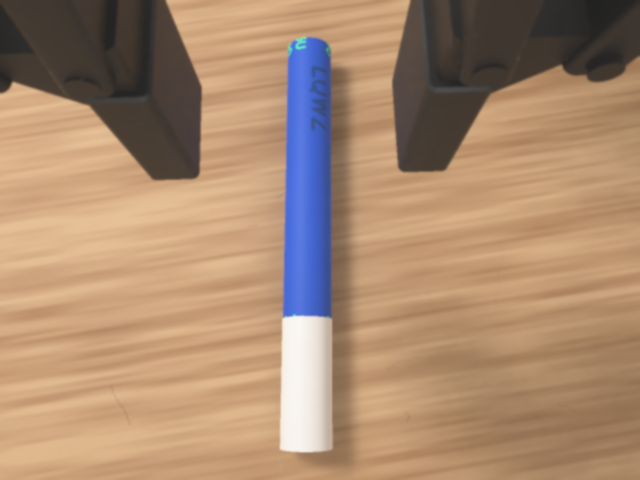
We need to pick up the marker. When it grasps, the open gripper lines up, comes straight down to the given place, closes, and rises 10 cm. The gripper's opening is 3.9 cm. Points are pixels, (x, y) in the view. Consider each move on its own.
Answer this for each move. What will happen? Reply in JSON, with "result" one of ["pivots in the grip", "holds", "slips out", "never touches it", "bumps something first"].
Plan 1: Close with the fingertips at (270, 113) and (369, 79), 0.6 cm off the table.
{"result": "holds"}
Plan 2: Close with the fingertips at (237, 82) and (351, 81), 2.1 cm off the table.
{"result": "never touches it"}
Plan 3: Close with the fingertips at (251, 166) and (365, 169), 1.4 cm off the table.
{"result": "slips out"}
